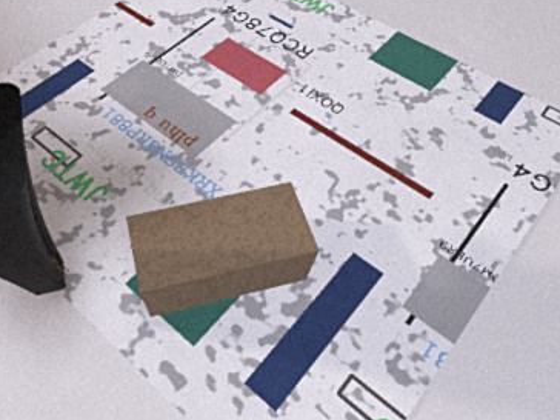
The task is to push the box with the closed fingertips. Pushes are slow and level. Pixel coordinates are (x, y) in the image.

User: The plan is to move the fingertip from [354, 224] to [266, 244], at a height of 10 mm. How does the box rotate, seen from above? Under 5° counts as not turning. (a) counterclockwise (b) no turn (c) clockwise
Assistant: b
